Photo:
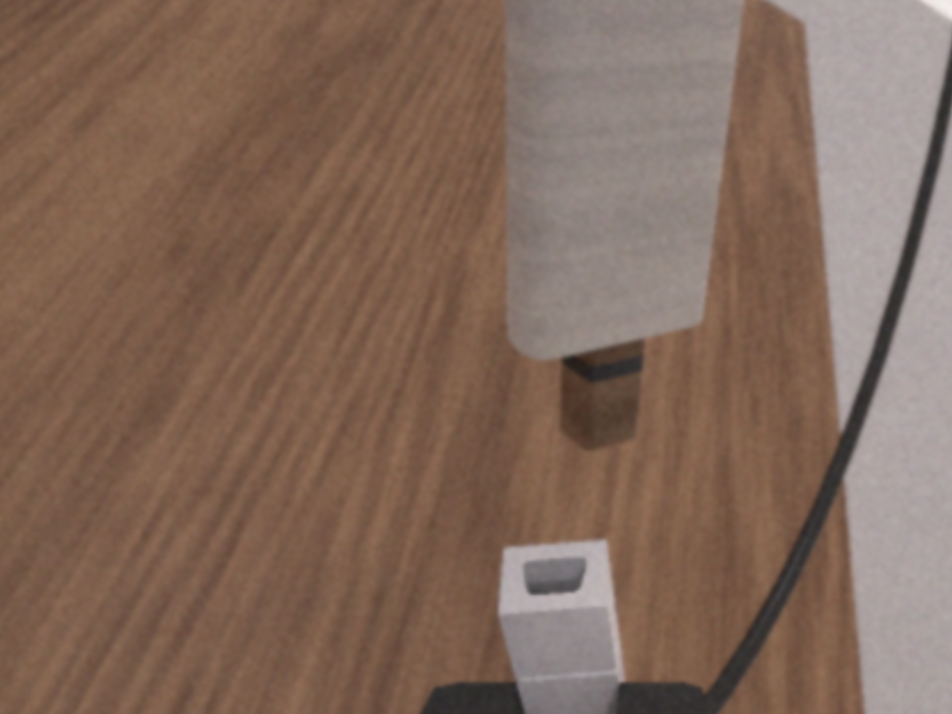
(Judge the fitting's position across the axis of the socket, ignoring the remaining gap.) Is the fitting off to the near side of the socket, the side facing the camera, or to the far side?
near
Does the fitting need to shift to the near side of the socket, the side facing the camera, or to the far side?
far
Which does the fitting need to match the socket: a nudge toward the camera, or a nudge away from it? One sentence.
It needs a nudge away from the camera.
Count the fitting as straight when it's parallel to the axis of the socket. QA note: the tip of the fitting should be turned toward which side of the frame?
Right
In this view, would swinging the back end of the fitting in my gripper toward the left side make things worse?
No
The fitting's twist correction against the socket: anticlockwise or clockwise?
The twist correction is clockwise.
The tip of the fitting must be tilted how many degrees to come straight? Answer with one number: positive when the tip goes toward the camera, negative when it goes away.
-5°
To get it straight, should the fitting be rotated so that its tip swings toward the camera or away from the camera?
Away from the camera
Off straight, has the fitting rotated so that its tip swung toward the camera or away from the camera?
Toward the camera
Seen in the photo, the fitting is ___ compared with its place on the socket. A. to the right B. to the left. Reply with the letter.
A
